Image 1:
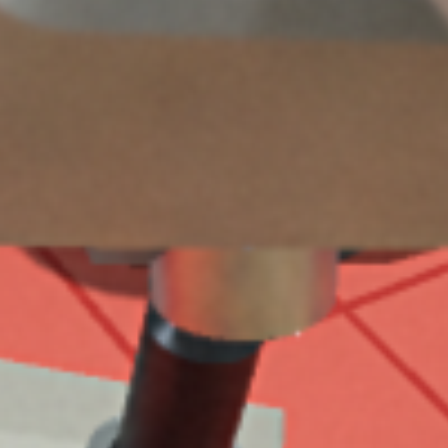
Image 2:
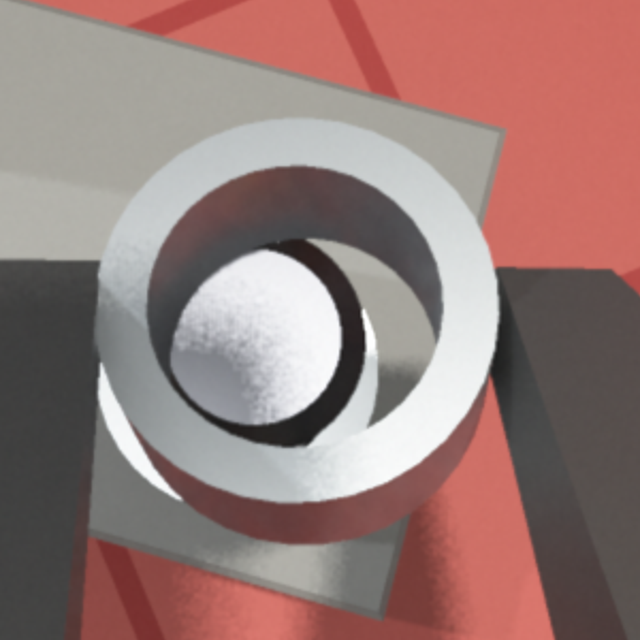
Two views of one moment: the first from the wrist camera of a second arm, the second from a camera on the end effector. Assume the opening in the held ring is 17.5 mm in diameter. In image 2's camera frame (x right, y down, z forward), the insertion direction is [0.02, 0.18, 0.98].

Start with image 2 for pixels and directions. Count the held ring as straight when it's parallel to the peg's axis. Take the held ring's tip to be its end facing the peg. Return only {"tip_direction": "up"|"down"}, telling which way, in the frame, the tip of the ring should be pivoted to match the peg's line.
{"tip_direction": "up"}
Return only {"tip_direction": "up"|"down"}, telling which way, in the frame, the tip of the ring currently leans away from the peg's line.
{"tip_direction": "down"}
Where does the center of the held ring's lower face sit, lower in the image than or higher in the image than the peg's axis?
Lower
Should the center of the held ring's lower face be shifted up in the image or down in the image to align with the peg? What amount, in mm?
Up, 2 mm
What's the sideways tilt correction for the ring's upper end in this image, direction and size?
Right, 6.3°
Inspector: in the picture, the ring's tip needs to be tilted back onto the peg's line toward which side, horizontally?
Left
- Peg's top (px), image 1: (208, 309)
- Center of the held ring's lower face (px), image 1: (242, 292)
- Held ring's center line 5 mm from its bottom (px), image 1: (244, 258)
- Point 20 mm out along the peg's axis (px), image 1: (238, 189)
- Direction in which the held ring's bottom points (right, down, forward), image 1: [0.03, 0.95, 0.30]
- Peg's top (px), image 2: (252, 336)
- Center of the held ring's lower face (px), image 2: (302, 364)
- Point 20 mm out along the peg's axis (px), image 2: (268, 303)
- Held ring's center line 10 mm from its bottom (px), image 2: (295, 317)
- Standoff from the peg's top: 5 mm
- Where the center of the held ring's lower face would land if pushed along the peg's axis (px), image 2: (297, 369)
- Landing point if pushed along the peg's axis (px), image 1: (235, 321)
